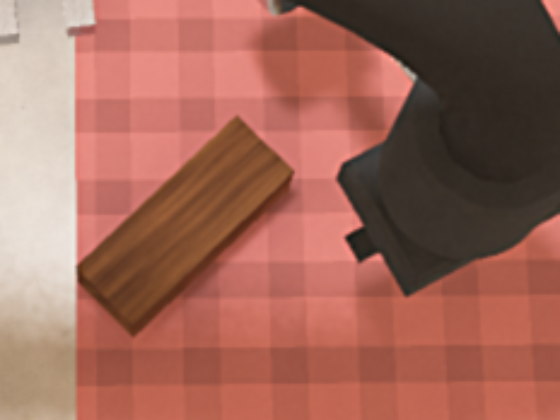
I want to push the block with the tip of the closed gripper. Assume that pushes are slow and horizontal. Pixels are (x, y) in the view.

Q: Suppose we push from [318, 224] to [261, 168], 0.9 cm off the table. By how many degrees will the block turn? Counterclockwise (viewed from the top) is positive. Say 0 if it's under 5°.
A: 17
